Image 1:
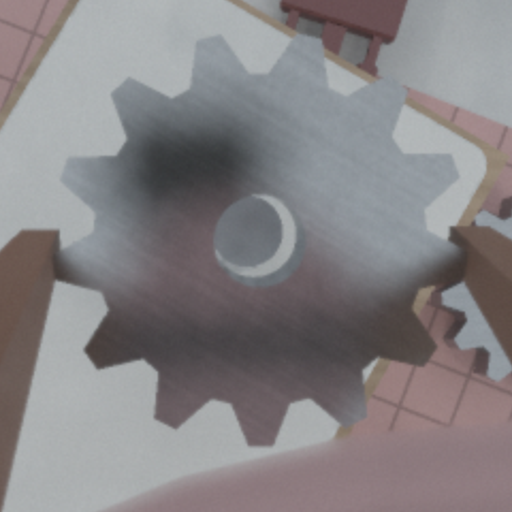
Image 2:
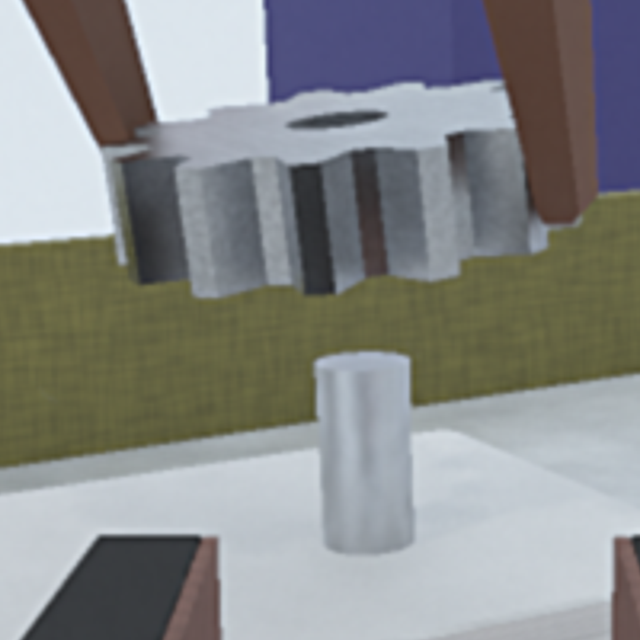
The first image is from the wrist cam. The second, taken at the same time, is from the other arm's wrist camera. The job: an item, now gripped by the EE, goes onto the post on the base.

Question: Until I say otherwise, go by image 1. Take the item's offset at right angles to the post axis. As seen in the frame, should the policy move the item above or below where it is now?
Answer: Above
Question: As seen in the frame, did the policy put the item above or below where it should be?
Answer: Below
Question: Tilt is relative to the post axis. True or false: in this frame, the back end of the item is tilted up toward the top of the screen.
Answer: False
